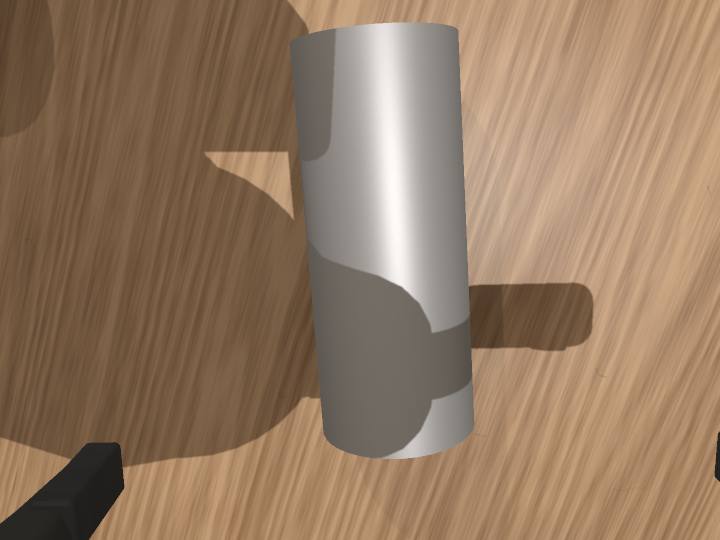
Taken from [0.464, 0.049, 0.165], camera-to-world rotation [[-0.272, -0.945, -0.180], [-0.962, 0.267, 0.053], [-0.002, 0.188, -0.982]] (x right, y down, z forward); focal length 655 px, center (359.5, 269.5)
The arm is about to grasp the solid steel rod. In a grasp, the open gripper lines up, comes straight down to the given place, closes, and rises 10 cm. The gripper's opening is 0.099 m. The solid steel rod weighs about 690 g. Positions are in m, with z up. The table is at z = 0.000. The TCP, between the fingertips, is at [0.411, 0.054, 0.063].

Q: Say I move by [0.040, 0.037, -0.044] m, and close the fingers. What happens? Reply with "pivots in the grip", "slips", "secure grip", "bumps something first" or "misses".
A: bumps something first

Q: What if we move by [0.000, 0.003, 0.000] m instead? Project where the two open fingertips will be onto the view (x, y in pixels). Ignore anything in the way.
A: [107, 469] and [697, 457]
